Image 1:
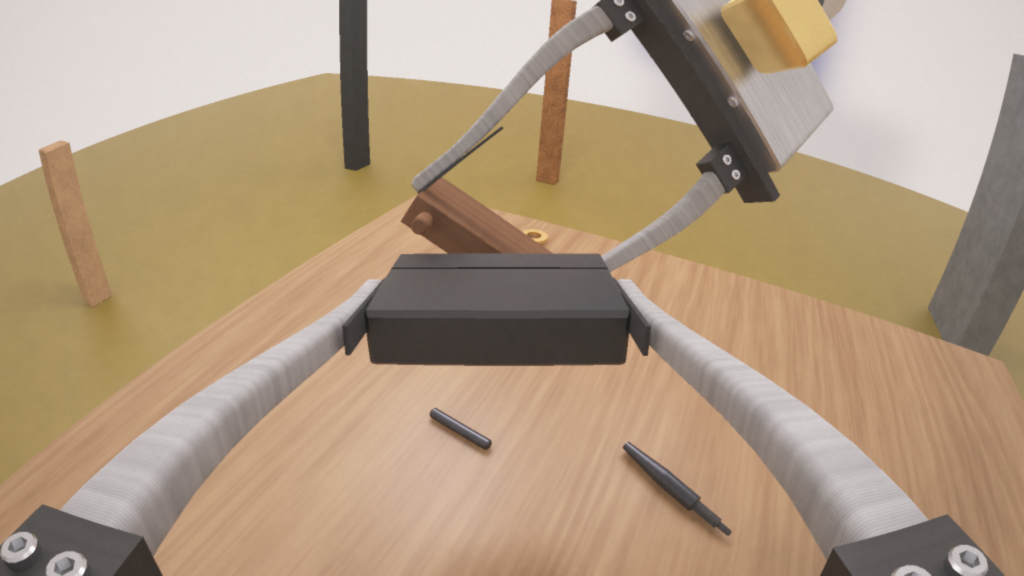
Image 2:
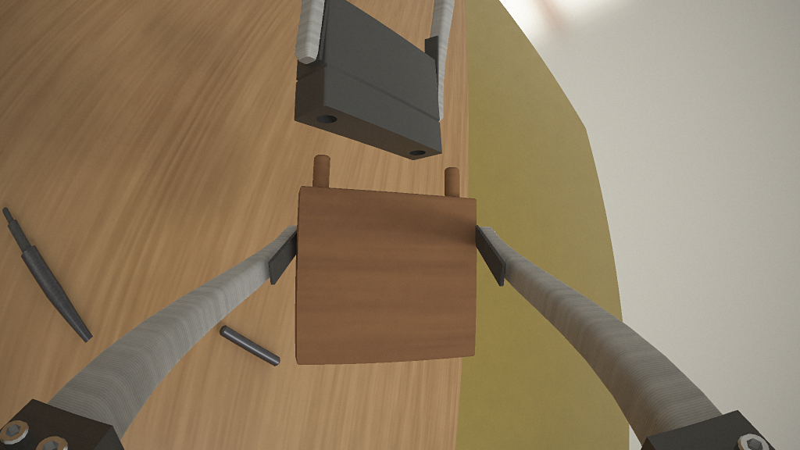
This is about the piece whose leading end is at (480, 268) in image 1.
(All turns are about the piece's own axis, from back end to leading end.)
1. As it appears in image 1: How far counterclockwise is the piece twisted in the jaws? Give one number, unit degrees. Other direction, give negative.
+17
